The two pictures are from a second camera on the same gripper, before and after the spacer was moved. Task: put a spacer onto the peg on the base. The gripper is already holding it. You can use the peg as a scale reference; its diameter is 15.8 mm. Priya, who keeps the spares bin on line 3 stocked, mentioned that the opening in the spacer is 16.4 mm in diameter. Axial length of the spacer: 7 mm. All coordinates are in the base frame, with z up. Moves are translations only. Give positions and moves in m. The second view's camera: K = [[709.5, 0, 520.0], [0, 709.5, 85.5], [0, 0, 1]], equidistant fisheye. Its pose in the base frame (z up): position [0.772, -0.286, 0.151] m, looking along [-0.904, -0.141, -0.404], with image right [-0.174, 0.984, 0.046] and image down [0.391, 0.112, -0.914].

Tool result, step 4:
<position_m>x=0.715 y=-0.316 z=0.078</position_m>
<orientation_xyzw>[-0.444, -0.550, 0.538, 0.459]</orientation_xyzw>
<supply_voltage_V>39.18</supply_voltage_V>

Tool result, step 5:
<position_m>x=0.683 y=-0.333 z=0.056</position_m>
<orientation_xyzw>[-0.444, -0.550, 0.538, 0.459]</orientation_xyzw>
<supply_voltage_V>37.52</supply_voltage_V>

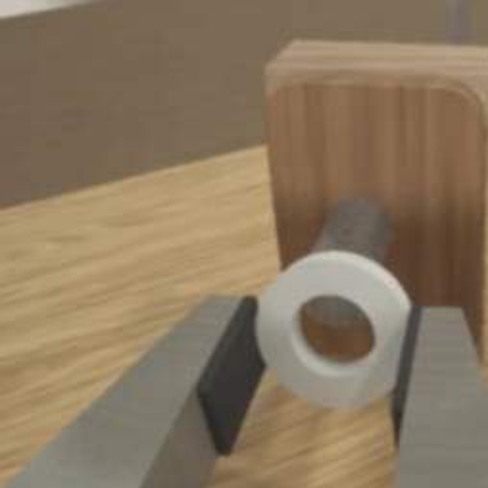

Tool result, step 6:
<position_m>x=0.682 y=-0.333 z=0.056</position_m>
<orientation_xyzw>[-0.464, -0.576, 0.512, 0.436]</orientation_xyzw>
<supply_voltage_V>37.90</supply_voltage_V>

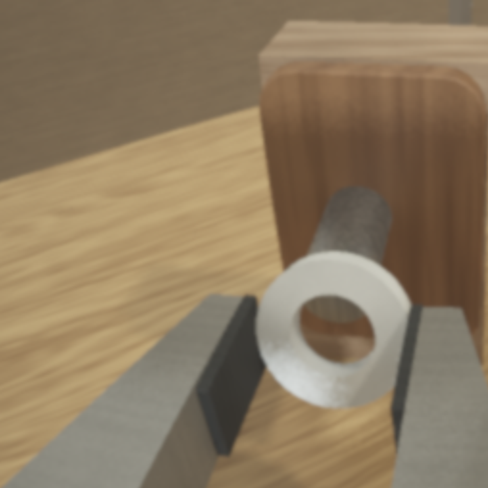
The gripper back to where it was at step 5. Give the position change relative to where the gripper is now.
x=0.001 y=0.000 z=0.000
